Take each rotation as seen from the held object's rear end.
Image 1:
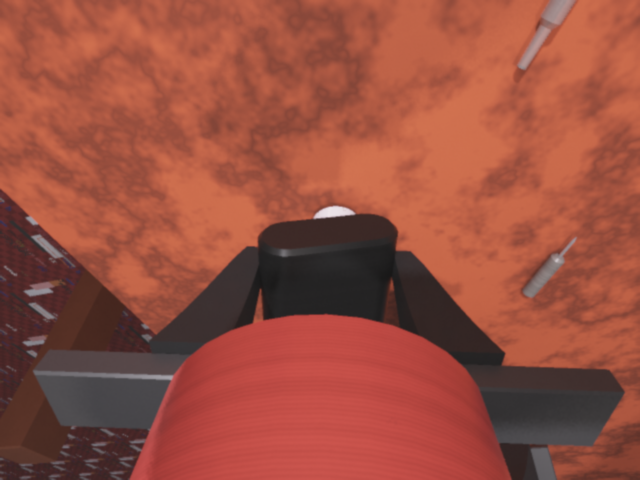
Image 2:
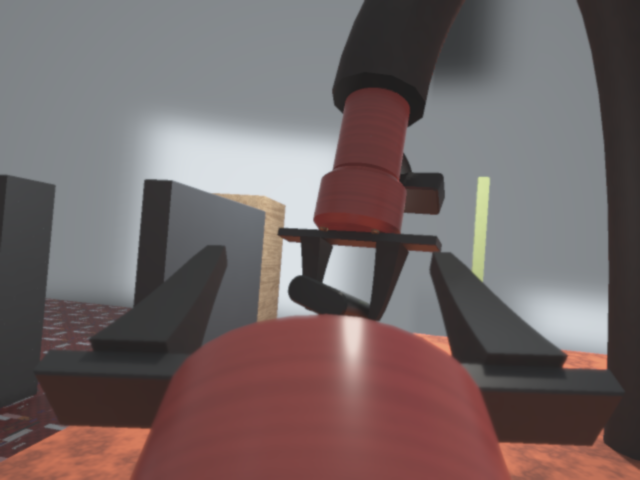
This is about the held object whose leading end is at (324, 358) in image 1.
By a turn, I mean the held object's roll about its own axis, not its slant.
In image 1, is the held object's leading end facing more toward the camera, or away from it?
away
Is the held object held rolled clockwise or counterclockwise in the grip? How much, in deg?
16° counterclockwise
